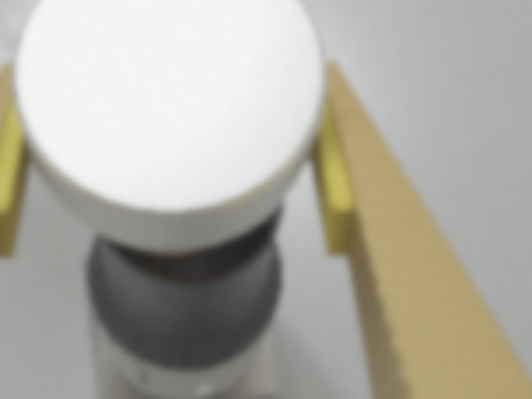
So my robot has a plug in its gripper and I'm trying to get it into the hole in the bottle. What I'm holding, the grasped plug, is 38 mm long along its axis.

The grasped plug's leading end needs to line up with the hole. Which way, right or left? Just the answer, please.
right

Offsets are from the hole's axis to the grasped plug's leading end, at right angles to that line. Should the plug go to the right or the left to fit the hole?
It should go to the right.

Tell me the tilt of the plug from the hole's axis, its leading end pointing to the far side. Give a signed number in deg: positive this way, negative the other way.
0

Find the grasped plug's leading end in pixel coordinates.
(170, 178)

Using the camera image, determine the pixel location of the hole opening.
(188, 191)

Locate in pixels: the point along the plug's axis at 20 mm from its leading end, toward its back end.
(169, 126)

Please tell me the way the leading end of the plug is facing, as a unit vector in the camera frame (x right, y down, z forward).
[-0.01, 0.48, 0.88]

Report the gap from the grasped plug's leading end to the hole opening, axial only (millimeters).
3.9

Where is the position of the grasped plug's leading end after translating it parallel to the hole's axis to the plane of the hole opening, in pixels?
(170, 187)

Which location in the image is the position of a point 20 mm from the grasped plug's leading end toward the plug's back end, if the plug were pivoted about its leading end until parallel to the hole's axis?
(169, 126)
